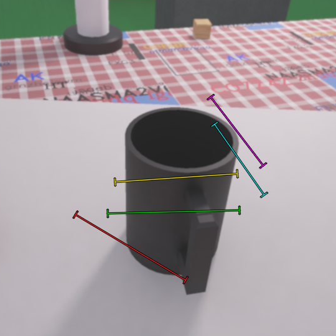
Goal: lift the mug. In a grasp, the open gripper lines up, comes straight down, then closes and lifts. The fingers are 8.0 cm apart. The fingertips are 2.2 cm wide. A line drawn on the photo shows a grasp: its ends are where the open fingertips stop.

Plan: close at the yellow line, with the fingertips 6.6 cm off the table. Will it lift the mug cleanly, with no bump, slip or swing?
Yes.
